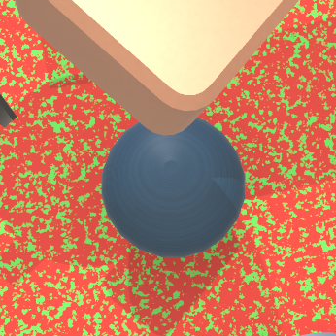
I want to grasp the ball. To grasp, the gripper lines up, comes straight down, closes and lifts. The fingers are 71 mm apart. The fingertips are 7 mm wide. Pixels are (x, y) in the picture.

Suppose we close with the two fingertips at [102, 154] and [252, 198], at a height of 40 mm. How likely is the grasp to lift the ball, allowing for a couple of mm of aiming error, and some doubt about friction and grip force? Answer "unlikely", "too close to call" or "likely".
likely
